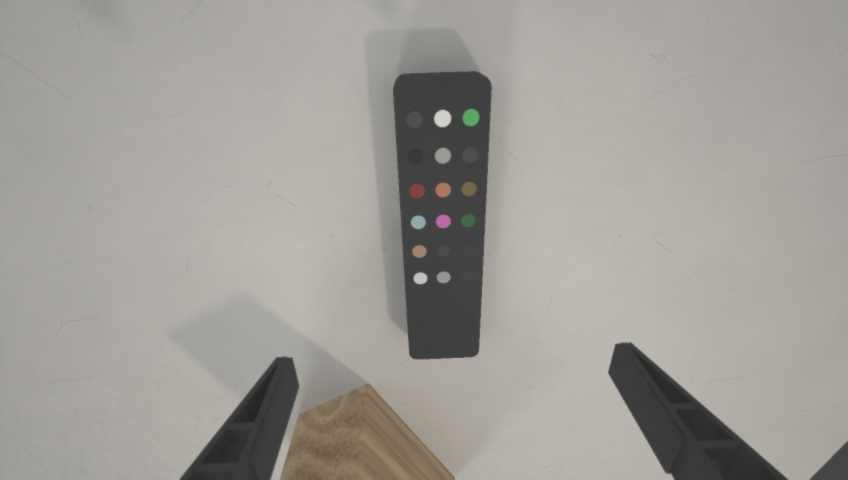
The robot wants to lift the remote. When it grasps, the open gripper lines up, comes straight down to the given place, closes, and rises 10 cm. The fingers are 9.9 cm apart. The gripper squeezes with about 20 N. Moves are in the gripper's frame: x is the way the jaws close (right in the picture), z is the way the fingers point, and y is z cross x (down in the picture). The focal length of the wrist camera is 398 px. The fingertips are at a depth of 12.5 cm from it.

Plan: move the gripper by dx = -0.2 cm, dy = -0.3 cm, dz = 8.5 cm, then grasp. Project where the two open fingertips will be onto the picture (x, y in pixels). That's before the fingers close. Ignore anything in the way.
[335, 237] and [533, 230]

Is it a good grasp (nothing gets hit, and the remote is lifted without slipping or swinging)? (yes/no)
yes

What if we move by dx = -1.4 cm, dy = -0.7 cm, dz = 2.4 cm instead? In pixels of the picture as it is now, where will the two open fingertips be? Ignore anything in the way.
[272, 306] and [547, 295]

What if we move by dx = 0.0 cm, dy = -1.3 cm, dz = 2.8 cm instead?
[309, 284] and [583, 273]

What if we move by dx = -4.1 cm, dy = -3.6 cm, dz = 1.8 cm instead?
[158, 249] and [478, 237]

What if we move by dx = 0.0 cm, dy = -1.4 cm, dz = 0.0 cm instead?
[288, 336] and [620, 322]

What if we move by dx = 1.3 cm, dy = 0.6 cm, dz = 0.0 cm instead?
[342, 383] and [648, 370]

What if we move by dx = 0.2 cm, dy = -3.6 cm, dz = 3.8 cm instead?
[310, 215] and [589, 205]

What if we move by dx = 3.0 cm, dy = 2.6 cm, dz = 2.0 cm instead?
[399, 378] and [652, 367]
